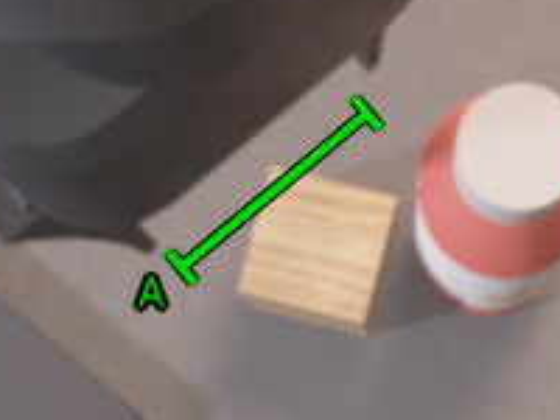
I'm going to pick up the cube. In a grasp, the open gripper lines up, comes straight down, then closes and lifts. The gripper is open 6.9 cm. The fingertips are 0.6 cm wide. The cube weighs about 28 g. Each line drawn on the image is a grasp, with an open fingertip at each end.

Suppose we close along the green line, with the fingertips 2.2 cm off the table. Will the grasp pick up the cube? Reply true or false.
false
